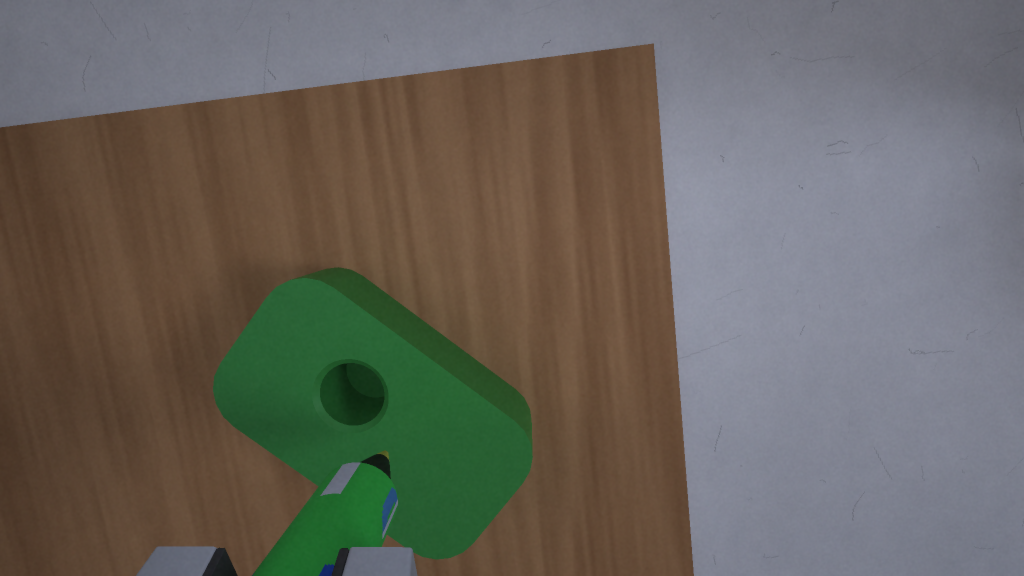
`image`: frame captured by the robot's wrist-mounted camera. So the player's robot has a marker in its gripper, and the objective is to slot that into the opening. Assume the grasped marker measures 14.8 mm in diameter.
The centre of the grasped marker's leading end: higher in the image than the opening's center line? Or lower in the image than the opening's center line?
Lower

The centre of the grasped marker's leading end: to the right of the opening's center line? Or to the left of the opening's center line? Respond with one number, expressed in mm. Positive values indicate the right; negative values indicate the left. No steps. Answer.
11.4

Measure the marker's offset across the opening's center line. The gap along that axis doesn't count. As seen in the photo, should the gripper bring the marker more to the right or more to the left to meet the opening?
It should bring it more to the left.

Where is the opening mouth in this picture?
[350, 396]

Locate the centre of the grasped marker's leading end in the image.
[385, 453]

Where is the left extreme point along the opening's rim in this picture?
[317, 396]

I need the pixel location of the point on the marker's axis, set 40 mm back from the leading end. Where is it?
[317, 571]

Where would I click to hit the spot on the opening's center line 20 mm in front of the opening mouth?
[319, 429]

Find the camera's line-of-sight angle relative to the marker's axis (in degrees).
28 degrees

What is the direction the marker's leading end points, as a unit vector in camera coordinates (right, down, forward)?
[0.02, -0.14, 0.99]

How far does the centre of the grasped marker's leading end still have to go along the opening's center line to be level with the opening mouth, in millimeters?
12.9 mm

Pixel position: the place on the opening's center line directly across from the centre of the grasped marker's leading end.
[331, 416]

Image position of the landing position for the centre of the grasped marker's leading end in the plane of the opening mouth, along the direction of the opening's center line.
[398, 430]

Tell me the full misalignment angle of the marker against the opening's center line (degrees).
0 degrees
